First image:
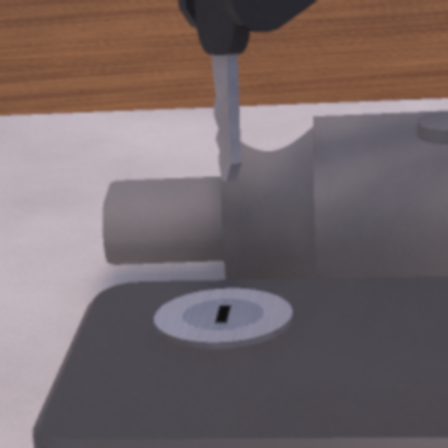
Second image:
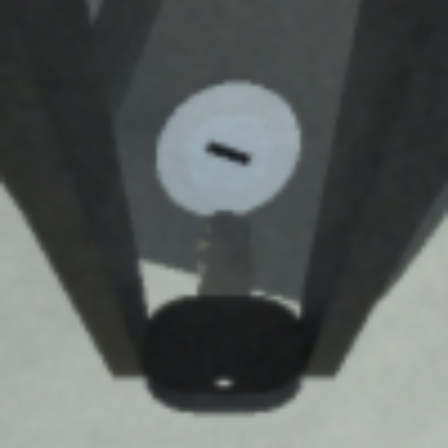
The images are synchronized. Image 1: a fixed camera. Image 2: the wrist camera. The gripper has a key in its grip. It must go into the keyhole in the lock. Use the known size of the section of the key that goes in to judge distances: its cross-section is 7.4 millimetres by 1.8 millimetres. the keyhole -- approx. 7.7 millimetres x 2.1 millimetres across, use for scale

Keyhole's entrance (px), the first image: (223, 314)
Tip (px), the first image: (229, 180)
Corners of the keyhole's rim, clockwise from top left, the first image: (219, 305), (231, 305), (227, 323), (214, 323)
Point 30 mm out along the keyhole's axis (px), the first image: (212, 138)
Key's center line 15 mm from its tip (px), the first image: (225, 86)
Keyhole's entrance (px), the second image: (228, 153)
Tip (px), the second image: (224, 217)
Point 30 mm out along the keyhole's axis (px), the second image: (271, 278)
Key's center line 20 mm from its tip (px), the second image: (224, 303)
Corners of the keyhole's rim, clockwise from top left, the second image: (209, 140), (253, 155), (247, 166), (204, 151)
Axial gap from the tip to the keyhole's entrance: 21.0 mm
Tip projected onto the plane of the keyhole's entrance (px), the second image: (196, 132)
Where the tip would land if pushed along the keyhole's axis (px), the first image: (236, 299)

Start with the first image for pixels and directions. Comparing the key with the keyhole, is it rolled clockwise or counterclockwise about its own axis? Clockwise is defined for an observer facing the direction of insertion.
Counterclockwise

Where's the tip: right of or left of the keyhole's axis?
Right

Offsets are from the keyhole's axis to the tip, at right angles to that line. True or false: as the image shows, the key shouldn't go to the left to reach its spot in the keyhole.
False

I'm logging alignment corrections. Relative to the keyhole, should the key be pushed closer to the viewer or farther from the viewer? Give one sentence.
It should be pushed closer to the viewer.

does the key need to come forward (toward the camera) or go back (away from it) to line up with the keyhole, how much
forward, 6.1 mm

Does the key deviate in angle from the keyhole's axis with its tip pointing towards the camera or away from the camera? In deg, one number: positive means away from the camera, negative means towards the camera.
-12

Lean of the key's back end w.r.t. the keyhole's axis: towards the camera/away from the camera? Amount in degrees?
12° away
